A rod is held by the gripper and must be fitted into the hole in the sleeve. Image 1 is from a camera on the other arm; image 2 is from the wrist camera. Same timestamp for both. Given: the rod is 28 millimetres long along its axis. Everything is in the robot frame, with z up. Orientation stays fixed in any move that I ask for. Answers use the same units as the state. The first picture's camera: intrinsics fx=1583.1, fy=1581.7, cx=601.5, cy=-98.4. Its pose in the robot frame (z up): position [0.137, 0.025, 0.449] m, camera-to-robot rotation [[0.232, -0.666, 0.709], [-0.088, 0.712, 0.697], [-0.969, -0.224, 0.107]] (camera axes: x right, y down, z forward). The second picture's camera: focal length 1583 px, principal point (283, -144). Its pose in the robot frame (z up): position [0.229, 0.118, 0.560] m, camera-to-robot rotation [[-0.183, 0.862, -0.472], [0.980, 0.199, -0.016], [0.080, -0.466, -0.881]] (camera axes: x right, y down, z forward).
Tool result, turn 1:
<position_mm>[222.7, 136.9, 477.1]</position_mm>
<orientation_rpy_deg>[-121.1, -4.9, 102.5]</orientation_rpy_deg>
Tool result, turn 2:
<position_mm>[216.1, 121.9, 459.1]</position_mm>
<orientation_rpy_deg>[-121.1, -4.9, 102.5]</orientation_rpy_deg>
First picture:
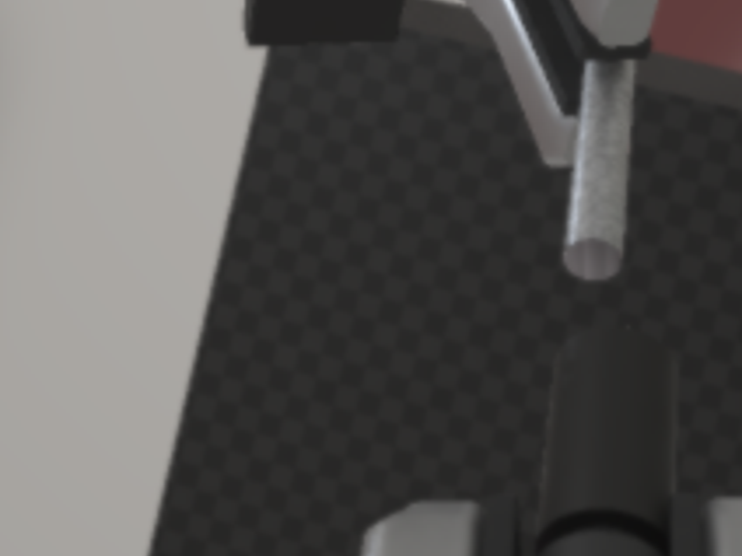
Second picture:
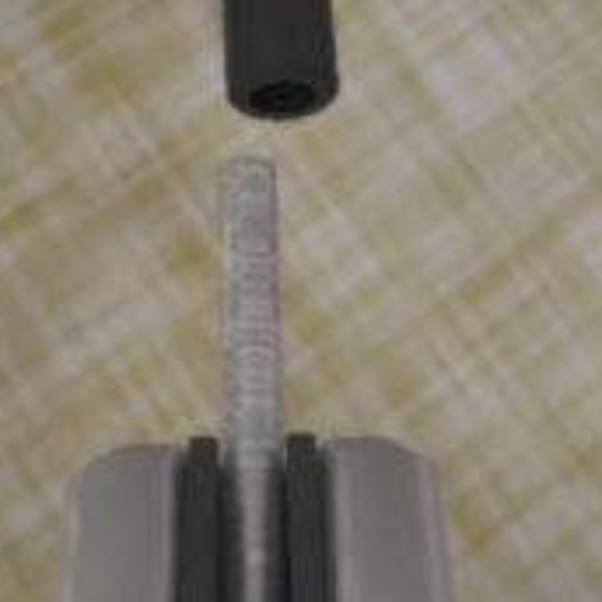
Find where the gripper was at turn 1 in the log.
[222.7, 136.9, 477.1]
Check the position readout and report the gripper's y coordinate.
121.9 mm
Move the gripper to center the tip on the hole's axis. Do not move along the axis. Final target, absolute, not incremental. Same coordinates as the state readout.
[215.8, 124.9, 456.8]
